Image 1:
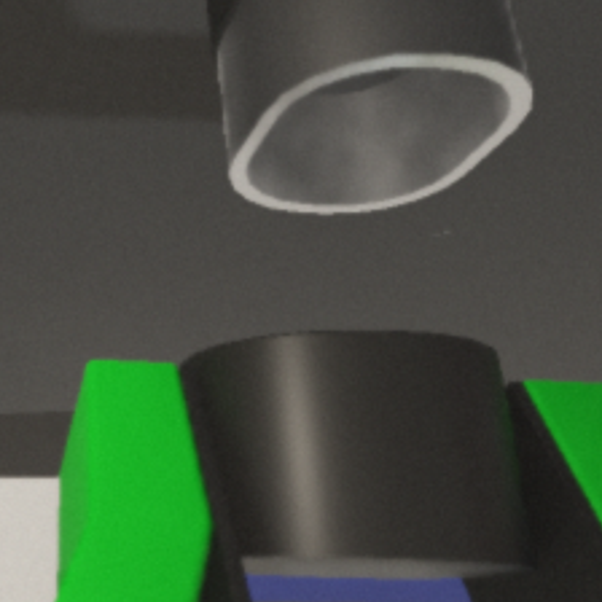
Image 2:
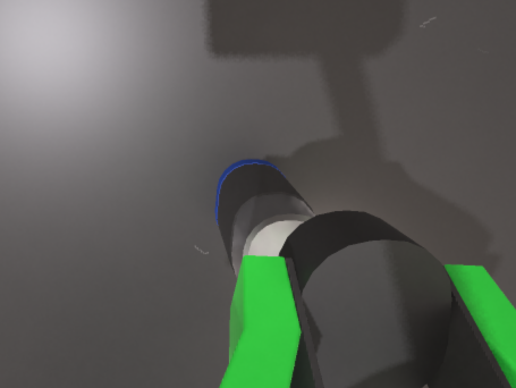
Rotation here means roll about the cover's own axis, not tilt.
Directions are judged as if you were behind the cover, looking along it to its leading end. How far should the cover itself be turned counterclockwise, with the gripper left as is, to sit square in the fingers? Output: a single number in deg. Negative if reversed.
-7.1
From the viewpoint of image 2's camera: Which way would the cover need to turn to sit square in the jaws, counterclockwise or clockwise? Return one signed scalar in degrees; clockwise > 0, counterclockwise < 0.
7.1
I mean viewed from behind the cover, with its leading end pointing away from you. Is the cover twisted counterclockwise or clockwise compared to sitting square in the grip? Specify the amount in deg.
Counterclockwise, 7.1 degrees
